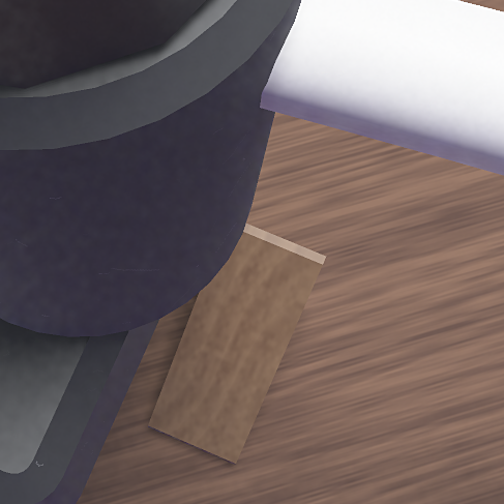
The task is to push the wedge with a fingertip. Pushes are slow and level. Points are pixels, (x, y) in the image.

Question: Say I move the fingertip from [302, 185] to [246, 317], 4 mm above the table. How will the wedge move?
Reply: It slides along with almost no turn.
